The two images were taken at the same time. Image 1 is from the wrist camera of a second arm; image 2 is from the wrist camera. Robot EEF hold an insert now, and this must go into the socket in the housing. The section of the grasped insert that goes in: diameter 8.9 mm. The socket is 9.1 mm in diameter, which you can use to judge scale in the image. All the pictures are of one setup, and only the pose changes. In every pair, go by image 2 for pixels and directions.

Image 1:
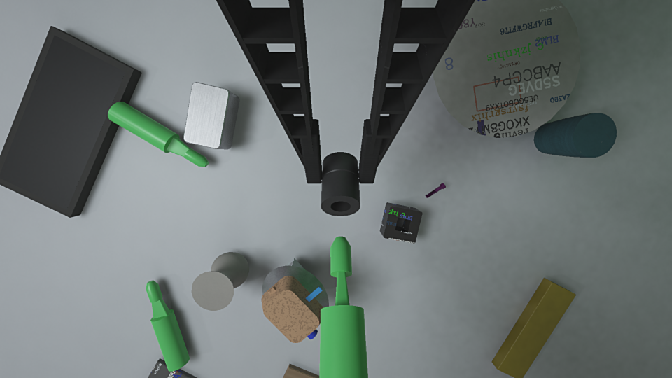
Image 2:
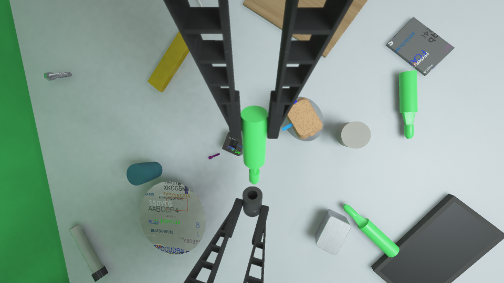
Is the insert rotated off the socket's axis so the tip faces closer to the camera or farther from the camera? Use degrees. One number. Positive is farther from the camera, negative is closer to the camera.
0

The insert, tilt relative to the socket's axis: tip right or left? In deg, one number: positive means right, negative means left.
1

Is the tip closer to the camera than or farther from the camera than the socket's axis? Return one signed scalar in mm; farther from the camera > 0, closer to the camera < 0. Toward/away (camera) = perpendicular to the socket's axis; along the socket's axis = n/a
4.5
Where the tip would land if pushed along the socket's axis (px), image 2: (254, 190)

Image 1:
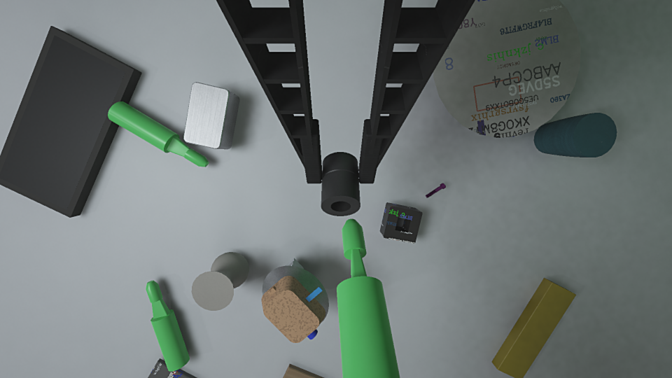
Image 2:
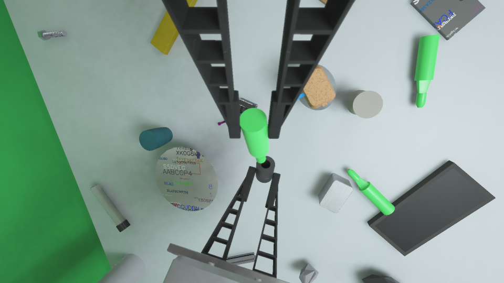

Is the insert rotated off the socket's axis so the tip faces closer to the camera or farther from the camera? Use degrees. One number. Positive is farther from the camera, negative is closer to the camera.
10

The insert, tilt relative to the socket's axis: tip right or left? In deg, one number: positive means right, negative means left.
5

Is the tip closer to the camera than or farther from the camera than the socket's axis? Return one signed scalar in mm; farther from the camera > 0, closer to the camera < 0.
-0.7
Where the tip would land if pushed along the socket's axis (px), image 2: (260, 164)
